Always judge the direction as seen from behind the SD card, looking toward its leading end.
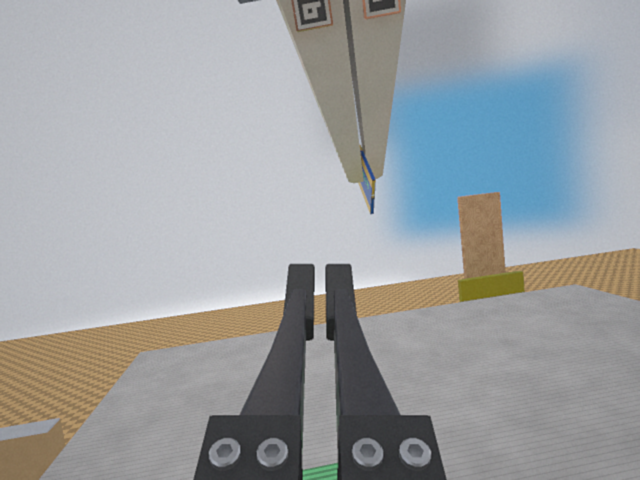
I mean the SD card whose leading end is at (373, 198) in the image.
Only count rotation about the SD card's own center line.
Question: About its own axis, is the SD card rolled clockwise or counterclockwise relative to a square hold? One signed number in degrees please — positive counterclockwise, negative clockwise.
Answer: 4
